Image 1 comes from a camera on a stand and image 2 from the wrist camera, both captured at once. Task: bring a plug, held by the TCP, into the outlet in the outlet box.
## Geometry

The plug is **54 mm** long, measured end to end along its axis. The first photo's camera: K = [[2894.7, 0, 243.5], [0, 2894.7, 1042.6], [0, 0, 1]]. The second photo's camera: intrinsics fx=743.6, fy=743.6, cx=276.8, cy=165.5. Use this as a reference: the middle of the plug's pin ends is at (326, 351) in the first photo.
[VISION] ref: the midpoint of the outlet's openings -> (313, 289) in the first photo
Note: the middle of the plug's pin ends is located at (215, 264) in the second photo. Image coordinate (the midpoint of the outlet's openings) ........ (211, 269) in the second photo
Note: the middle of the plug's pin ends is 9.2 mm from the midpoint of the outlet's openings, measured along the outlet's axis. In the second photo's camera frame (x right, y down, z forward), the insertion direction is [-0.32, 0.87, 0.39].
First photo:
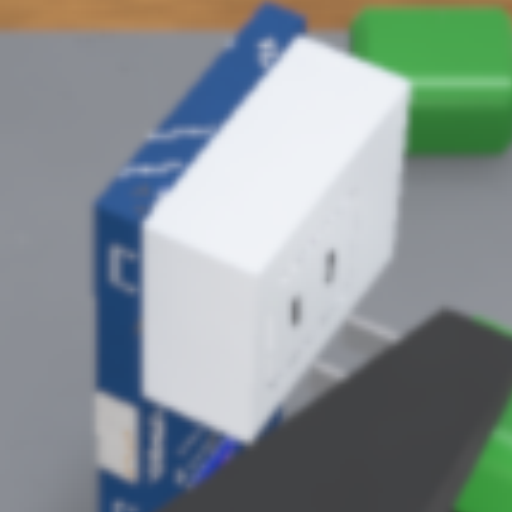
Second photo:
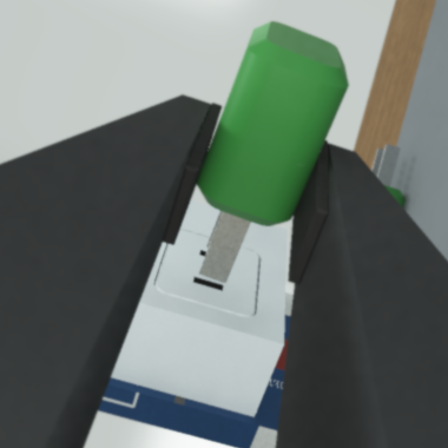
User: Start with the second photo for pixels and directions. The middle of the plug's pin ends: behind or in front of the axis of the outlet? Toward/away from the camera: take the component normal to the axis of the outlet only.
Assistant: in front
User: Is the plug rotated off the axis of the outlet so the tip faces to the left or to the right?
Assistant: left
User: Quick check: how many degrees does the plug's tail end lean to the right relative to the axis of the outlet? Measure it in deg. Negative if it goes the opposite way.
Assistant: 2
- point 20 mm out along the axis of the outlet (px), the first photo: (414, 333)
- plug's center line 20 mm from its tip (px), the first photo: (430, 397)
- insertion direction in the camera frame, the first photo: [-0.87, -0.44, 0.23]
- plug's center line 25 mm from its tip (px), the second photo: (254, 168)
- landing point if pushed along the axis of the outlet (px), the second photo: (204, 296)
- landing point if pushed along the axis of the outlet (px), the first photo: (279, 331)
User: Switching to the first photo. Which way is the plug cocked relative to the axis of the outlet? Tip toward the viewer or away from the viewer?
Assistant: toward
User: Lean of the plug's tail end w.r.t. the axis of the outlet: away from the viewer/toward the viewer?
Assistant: away
